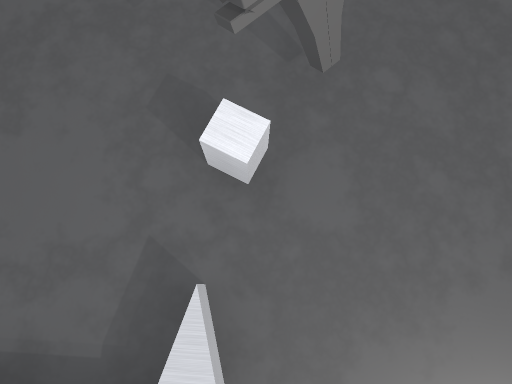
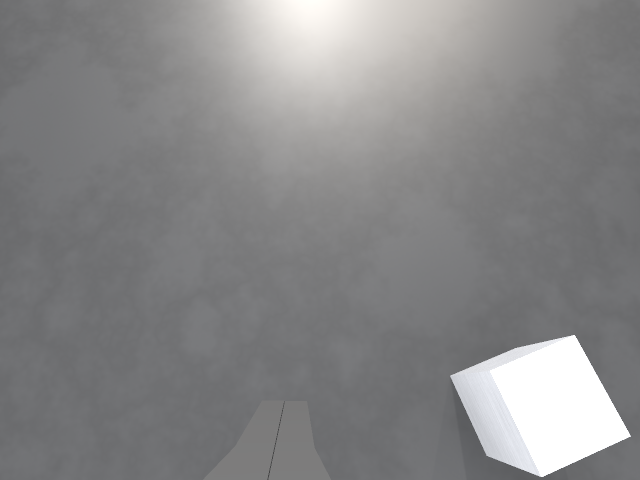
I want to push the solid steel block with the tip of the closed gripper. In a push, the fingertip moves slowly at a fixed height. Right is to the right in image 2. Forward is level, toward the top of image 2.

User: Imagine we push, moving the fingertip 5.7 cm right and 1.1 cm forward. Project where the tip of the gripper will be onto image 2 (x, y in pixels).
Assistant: (489, 375)

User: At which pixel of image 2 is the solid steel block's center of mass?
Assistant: (526, 401)

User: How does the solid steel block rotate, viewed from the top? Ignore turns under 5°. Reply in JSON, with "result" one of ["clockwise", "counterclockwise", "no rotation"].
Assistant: {"result": "clockwise"}
